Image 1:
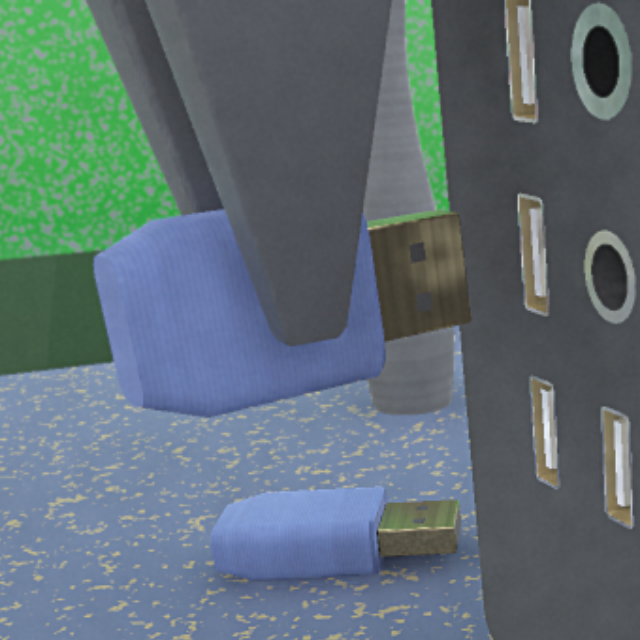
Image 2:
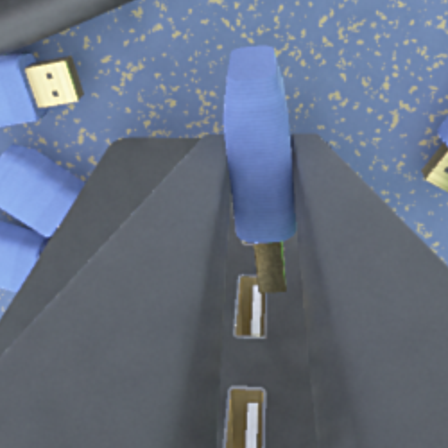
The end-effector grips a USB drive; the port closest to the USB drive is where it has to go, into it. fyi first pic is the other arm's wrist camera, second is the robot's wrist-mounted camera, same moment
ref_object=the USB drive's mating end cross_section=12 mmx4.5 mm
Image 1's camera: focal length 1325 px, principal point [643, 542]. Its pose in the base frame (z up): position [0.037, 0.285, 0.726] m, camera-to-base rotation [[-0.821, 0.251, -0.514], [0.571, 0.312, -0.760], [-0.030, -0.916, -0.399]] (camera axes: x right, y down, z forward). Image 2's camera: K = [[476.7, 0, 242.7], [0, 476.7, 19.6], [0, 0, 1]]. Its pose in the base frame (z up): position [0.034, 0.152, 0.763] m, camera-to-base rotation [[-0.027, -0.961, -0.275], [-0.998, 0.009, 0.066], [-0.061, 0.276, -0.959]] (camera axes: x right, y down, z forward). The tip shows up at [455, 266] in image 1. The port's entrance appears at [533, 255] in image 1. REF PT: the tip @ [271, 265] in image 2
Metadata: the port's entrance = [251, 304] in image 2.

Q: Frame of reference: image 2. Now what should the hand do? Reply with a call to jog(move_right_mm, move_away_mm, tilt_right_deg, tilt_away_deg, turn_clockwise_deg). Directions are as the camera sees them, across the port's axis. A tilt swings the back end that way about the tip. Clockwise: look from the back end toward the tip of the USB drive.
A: jog(-3.6, -0.5, 4, -1, 2)
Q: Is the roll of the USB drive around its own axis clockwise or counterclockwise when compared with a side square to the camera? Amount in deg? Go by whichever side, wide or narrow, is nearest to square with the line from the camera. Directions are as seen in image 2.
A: 2 degrees clockwise
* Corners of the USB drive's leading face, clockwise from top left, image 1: [438, 208], [460, 212], [472, 322], [451, 317]
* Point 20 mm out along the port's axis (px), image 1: [365, 282]
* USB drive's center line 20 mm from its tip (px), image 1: [286, 299]
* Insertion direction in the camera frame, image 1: [0.82, -0.25, 0.51]
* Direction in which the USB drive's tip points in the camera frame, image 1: [0.78, -0.29, 0.56]
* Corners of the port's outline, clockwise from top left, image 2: [240, 276], [265, 277], [264, 336], [235, 335]
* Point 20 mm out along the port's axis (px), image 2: [248, 206]
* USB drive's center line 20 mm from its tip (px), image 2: [261, 161]
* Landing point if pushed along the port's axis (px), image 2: [272, 302]
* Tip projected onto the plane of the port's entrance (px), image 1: [517, 256]
